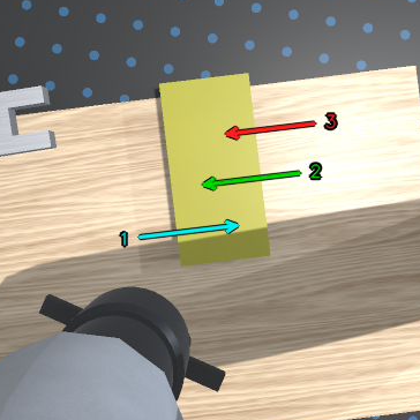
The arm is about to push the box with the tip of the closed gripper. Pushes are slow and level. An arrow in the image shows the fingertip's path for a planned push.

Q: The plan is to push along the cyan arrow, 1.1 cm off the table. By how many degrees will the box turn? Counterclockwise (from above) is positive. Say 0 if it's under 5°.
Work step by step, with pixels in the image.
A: The push goes from (140, 237) to (236, 225).
In the image, it goes mostly right.
The center of mass is at (215, 169).
The push's line passes below the center of mass.
Pushing right, below the center of mass, turns it counterclockwise.
Answer: 33
